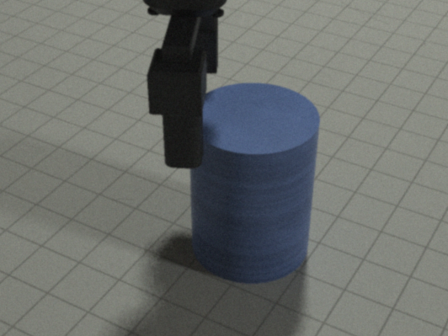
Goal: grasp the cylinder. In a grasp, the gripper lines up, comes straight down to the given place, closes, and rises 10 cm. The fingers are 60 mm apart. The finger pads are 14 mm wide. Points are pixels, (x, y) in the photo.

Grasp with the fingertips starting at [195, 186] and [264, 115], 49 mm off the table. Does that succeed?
Yes
